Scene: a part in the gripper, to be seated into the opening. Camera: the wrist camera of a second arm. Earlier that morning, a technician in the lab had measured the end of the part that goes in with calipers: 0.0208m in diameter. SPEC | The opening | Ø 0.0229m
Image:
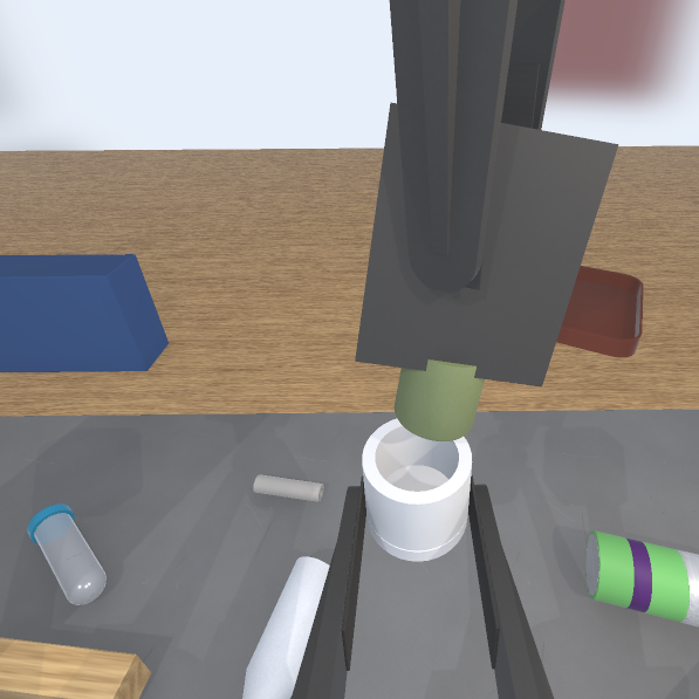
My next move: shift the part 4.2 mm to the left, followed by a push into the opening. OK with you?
No. Swing the part's back end 10 degrees to the left and 8 degrees nearer to the camera, pivoting on its tip. Then make that move, and push it straight in.

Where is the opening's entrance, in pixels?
(416, 454)

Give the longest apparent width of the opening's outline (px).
84

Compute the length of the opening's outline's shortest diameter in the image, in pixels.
67

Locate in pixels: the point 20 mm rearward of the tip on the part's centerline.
(448, 347)

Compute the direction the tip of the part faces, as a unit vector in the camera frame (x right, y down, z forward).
[-0.17, 0.93, 0.34]

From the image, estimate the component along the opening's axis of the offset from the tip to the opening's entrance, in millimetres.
13.8

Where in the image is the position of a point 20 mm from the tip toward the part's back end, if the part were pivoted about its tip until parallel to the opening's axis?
(434, 352)

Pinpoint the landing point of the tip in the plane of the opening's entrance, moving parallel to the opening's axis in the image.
(432, 453)
